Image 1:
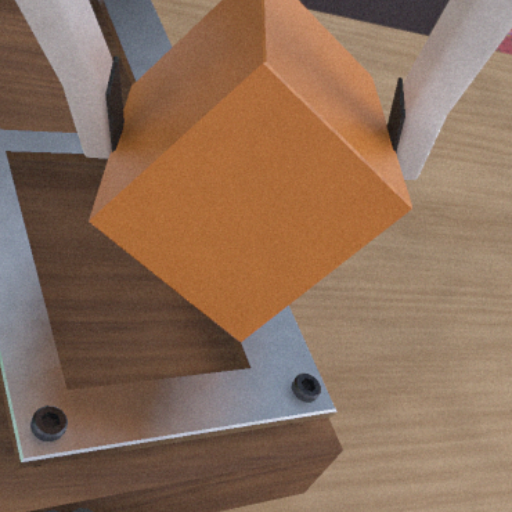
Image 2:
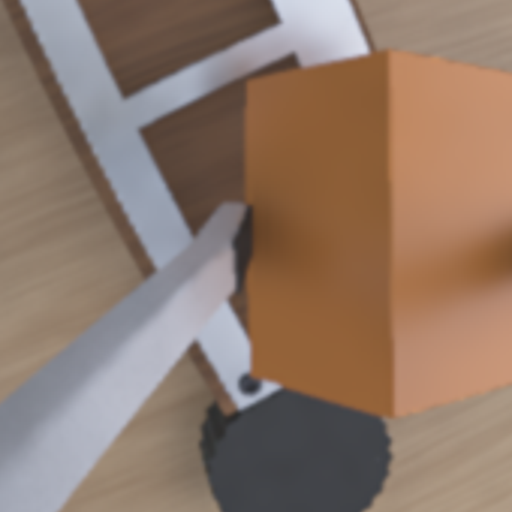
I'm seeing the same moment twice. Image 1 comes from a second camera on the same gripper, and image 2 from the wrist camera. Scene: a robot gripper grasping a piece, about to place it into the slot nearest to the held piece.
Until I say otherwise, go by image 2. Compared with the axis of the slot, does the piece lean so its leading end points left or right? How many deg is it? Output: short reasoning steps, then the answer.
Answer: Leading end at (318, 226)
30 mm back along its center line: (427, 230)
If it were straight, that would be at (368, 272)
The difference has a component of 66.2 px right
At about 5.62 px/mm, that's 66.2 / 5.62 = 11.8 mm
Its back end leans asin(11.8 / 30) = 23° that way, so its leading end points left
So: Left, 23°
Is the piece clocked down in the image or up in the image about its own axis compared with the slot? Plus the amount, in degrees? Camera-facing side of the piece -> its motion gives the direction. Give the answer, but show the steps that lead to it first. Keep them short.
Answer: Across its leading end, its midline runs from (317, 88) to (320, 363)
Matched to the slot, that would run from (260, 102) to (370, 337)
So it's rolled about 30° up in the image
So: Up, 30°
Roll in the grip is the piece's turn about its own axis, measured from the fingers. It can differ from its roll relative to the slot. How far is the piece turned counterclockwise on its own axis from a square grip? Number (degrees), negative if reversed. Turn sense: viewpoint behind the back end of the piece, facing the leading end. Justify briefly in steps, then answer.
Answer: Across its leading end, its midline runs from (317, 88) to (320, 363)
Square in the fingers, that would run from (322, 89) to (315, 364)
So it's rolled about 2° counterclockwise
So: 2
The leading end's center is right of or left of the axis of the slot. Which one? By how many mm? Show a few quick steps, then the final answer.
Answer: Leading end at (318, 226), slot at (272, 207)
Gap along the axis ≈ 18.9 mm
Pushed straight in, it lands at (295, 205)
Its miss has a component of 22.6 px right
Scale that way ≈ 4.4 px/mm
Offset = 22.6 / 4.4 = 5.1 mm
So: Right, 5.1 mm
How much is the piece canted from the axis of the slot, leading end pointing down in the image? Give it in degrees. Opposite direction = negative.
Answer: 10
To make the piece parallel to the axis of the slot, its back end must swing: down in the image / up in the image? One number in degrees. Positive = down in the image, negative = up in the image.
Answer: 10
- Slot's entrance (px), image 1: (124, 255)
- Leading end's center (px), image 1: (179, 202)
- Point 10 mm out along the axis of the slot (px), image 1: (139, 224)
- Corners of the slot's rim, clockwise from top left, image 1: (5, 150), (166, 156), (251, 368), (67, 390)
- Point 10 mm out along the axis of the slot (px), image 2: (282, 218)
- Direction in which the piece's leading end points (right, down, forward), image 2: [-0.70, -0.02, 0.71]
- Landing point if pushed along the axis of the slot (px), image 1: (148, 262)
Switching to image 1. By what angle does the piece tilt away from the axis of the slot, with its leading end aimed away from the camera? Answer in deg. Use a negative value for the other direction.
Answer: -16
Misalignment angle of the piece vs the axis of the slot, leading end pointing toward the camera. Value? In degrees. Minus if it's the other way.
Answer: 16
